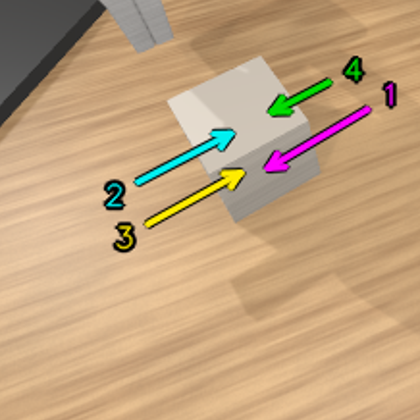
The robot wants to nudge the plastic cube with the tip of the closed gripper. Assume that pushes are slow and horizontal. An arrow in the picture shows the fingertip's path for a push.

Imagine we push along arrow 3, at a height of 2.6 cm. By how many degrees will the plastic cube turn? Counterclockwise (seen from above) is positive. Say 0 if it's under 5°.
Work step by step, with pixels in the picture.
The push goes from (147, 224) to (240, 172).
In the picture, it goes mostly right.
The center of mass is at (248, 138). Projected to the push's height, it's at (244, 130).
The push's line passes below the center of mass.
Pushing right, below the center of mass, turns it counterclockwise.
Answer: 19
